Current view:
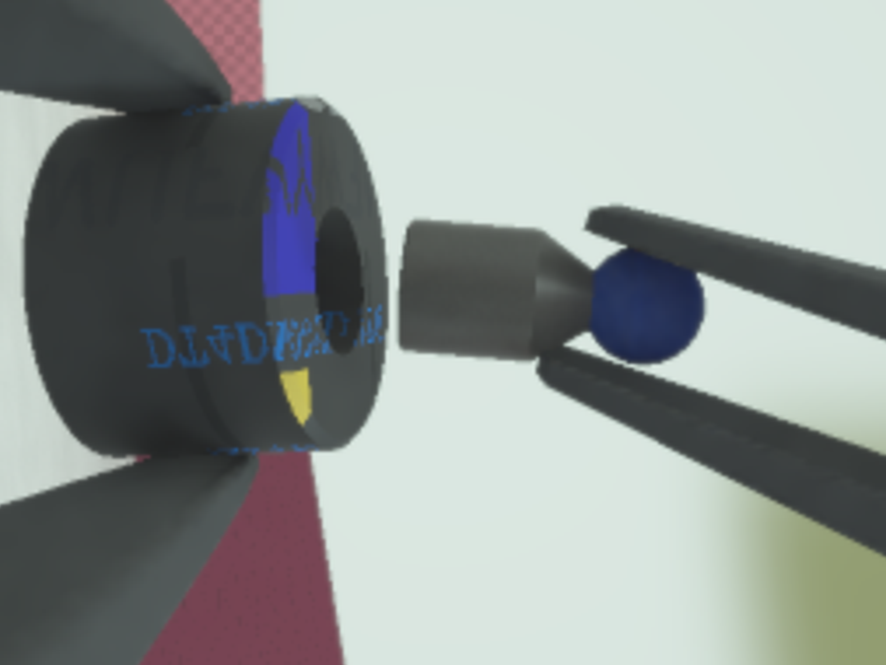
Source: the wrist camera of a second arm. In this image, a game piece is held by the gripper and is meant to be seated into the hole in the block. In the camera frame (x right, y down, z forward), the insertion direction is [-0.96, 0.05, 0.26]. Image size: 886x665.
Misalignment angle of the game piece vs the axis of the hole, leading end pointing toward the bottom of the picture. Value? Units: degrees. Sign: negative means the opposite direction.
-8

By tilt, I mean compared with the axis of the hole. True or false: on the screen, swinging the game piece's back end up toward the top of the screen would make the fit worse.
False

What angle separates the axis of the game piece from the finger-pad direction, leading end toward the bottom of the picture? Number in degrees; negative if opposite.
+14

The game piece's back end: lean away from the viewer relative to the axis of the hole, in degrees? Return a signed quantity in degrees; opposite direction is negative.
+11

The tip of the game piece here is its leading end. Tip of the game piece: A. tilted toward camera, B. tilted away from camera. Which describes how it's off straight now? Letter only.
A

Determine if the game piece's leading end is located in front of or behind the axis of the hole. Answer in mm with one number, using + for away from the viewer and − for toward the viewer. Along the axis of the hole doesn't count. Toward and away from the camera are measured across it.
-2.0

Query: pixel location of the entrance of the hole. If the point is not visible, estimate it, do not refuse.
(340, 281)

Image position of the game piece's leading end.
(405, 284)

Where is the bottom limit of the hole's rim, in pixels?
(344, 355)

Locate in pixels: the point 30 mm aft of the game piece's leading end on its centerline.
(659, 306)

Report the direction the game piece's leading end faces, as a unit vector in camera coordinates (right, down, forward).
[-0.99, -0.09, 0.07]

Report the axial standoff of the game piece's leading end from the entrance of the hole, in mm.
8.8 mm

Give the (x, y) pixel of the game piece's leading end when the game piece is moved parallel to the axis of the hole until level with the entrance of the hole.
(335, 289)
